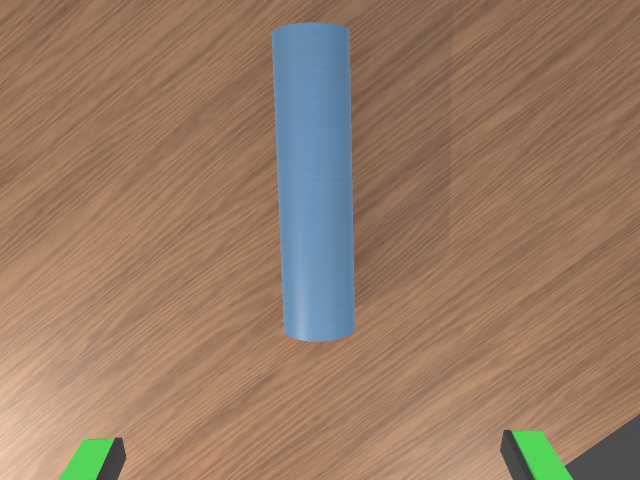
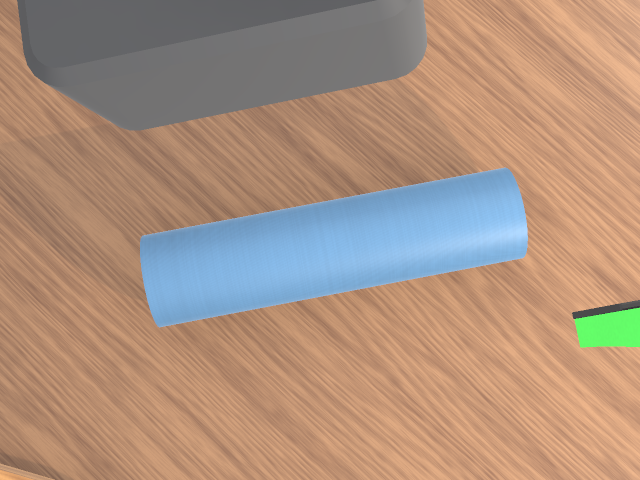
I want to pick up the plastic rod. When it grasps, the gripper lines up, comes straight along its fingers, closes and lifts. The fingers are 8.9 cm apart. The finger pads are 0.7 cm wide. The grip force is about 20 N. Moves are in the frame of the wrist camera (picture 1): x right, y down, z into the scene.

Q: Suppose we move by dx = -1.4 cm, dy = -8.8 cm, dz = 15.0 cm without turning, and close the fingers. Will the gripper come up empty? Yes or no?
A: No

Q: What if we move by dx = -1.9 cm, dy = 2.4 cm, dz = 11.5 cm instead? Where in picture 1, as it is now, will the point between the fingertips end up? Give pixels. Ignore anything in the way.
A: (276, 393)
